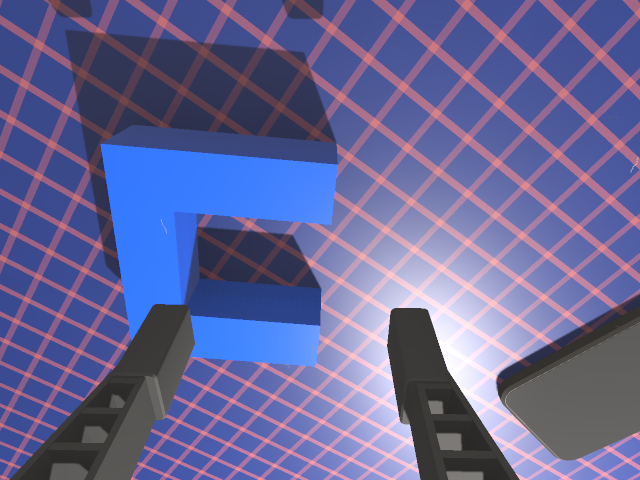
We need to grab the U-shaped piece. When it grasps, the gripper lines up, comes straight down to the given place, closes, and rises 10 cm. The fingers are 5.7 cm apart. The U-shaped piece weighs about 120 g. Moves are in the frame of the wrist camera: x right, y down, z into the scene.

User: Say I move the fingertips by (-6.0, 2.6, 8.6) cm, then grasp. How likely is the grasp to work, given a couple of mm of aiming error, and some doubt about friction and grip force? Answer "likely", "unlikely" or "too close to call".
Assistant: unlikely
